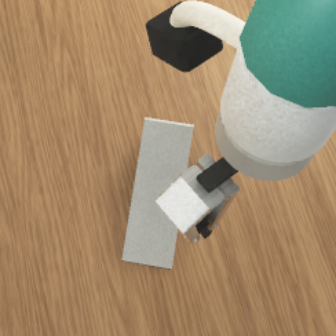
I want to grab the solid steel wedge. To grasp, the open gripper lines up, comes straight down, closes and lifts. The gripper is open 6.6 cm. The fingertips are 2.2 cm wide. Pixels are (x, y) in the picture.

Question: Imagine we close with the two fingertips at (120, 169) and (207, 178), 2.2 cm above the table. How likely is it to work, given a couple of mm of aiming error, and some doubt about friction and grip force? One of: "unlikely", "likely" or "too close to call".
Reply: likely
